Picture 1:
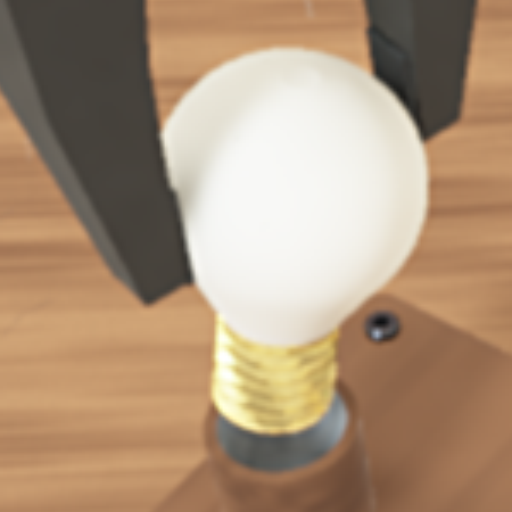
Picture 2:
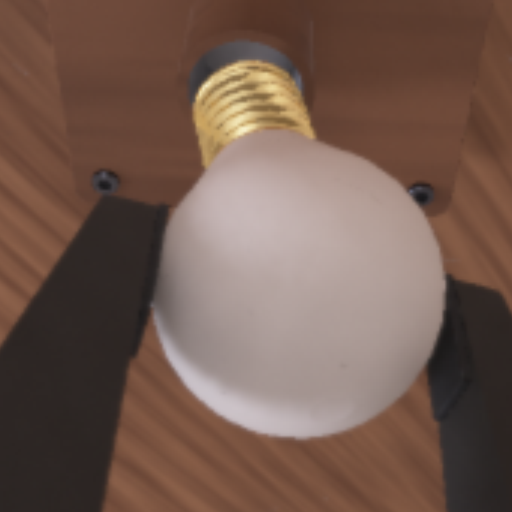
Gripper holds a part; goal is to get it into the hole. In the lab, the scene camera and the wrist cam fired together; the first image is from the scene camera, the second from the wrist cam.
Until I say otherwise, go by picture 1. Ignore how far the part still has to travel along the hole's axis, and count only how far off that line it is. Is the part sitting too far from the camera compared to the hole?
Yes
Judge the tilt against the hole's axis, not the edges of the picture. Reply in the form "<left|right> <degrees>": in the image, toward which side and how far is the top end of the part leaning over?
right 12
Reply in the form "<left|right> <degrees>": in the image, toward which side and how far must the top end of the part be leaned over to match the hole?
left 12
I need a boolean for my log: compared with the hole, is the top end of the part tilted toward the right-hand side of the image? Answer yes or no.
yes
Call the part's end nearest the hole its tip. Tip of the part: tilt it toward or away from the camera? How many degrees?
Away, 5°
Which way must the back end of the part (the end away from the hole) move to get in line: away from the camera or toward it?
Toward it
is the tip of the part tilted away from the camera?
no
